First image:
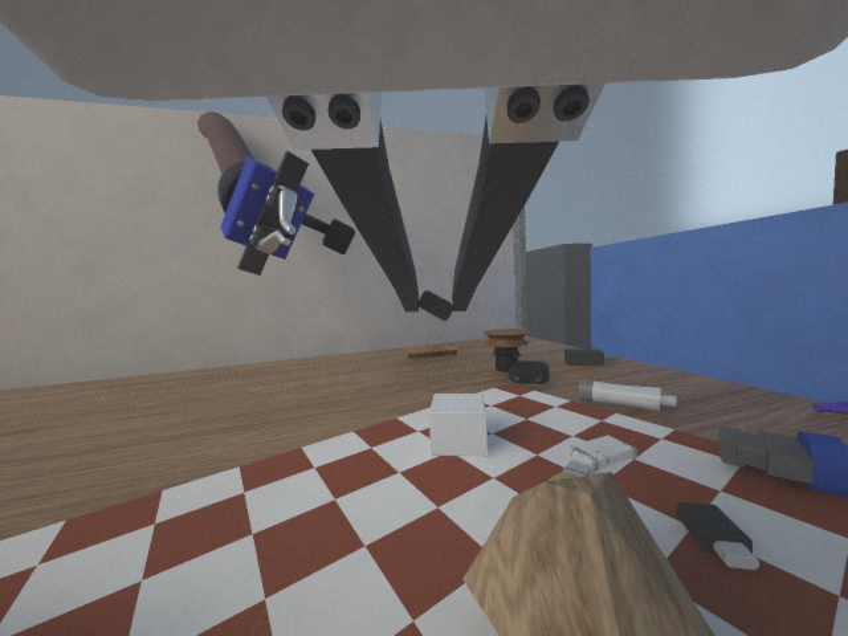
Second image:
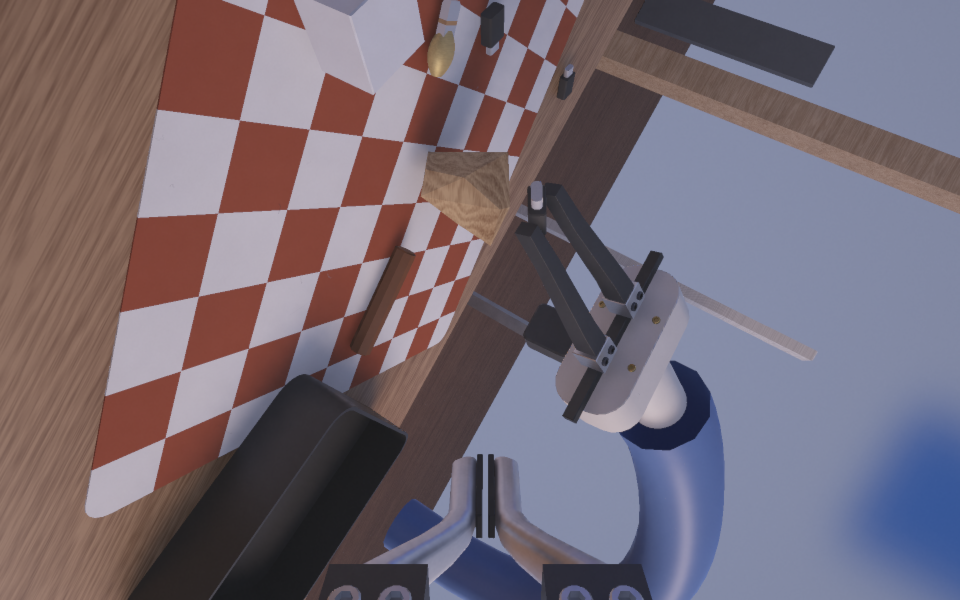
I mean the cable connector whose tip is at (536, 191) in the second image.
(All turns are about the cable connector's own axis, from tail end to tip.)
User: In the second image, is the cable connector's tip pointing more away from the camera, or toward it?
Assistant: Toward
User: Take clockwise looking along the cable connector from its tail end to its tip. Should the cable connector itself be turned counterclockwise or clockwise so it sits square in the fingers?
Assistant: Counterclockwise
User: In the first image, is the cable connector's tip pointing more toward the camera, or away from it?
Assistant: Away
